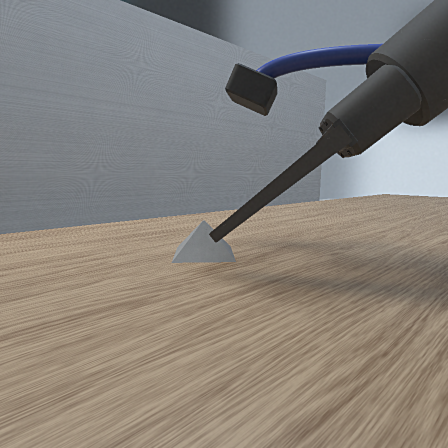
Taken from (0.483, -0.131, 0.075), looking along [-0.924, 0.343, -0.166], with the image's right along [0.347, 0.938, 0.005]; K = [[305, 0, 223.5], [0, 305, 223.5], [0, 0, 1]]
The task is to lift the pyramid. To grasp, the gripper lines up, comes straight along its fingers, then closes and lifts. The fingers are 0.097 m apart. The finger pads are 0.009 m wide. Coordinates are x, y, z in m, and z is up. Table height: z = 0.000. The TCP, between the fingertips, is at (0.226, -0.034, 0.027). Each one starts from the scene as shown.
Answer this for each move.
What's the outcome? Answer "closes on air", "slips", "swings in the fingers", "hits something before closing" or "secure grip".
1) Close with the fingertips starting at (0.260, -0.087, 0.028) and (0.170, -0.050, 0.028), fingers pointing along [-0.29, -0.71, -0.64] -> closes on air
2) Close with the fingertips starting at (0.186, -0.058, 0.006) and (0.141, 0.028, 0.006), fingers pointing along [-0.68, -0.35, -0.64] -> hits something before closing
